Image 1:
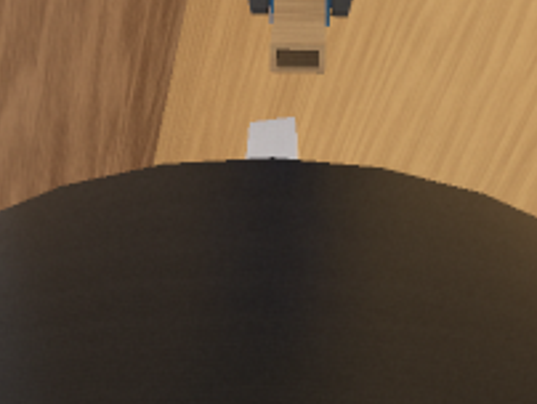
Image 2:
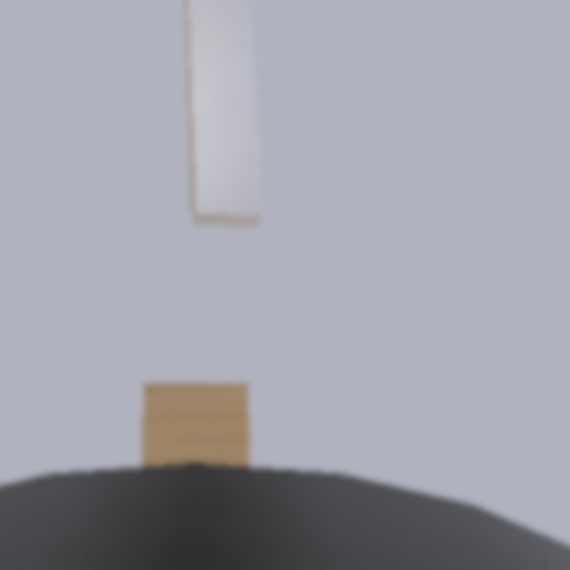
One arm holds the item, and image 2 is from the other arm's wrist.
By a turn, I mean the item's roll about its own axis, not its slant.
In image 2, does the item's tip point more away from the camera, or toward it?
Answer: toward
